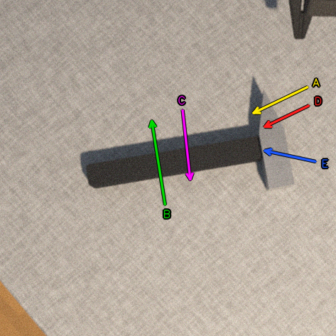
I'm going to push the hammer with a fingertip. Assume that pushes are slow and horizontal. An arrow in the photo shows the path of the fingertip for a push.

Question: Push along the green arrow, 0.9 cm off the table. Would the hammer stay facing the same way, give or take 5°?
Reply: No.
